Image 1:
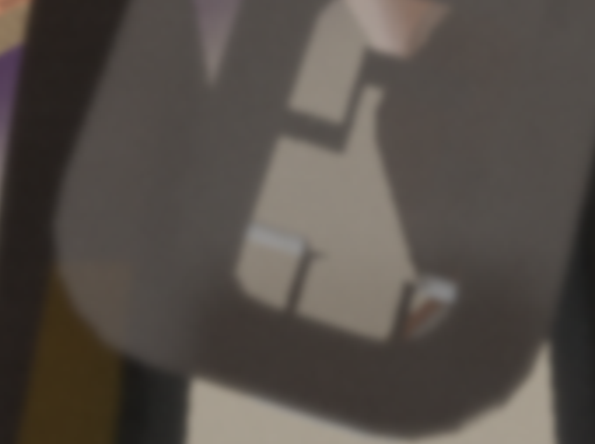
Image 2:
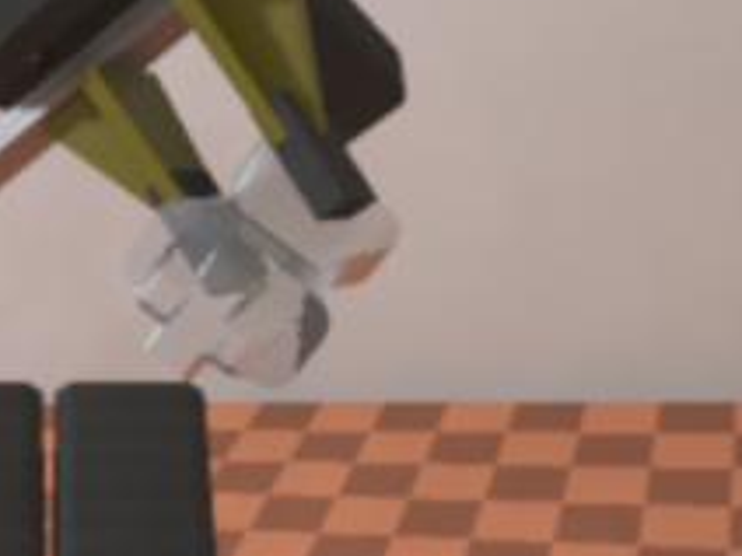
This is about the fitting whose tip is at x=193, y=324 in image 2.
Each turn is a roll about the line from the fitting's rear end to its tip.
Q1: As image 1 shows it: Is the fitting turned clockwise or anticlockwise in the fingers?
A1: clockwise
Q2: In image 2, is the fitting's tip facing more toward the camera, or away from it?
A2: toward
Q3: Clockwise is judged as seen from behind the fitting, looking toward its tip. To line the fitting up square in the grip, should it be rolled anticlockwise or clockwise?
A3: anticlockwise
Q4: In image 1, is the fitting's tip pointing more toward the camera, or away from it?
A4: away
